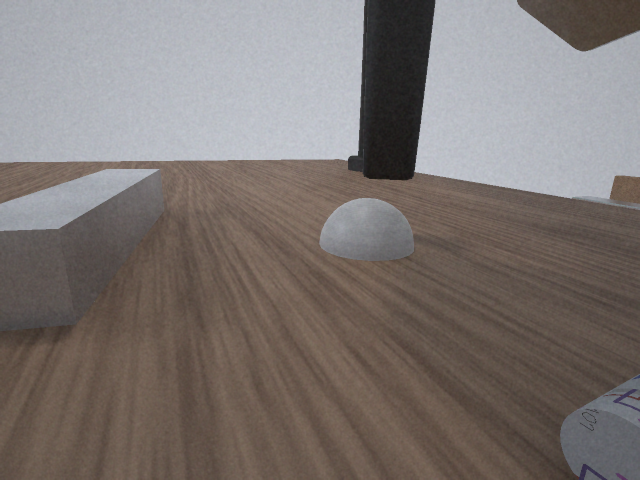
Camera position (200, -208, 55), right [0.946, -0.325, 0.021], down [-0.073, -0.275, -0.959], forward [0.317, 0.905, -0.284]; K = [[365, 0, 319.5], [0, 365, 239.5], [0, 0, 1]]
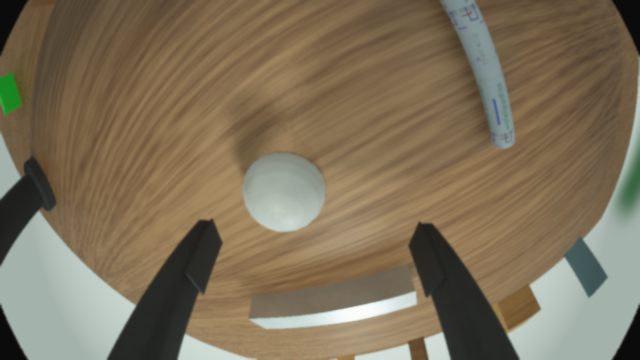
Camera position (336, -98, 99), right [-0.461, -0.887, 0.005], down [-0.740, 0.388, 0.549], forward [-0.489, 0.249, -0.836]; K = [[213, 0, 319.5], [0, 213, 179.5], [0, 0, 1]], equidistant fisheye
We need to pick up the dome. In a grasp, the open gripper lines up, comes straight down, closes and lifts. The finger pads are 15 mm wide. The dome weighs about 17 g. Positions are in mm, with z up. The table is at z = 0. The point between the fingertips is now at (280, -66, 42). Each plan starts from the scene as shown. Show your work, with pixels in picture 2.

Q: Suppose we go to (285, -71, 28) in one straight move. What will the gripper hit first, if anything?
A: Path of the gripper's tip: (315, 236) to (318, 202)
Height above the table: 42 mm to 28 mm
Nothing is in the way.
Answer: Nothing

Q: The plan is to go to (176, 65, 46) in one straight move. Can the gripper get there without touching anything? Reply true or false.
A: Path of the gripper's tip: (315, 236) to (248, 334)
Height above the table: 42 mm to 46 mm
Nothing is in the way.
Answer: true

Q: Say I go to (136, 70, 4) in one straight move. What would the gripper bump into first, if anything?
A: Path of the gripper's tip: (315, 236) to (273, 313)
Height above the table: 42 mm to 4 mm
After 111 mm, a finger hits the steel bar at (340, 310).
Answer: The steel bar
